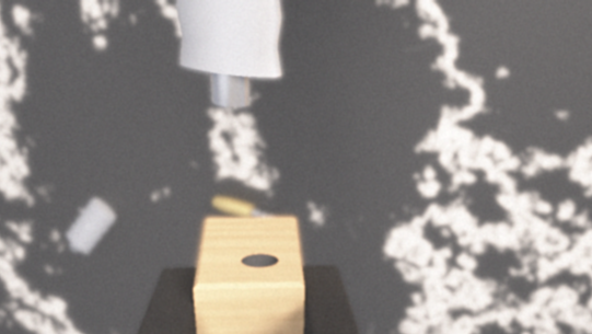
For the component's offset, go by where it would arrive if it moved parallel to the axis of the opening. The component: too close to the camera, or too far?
Too close

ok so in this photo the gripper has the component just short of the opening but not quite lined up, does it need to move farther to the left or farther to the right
farther to the right

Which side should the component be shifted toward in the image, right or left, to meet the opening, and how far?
Right, 4 mm
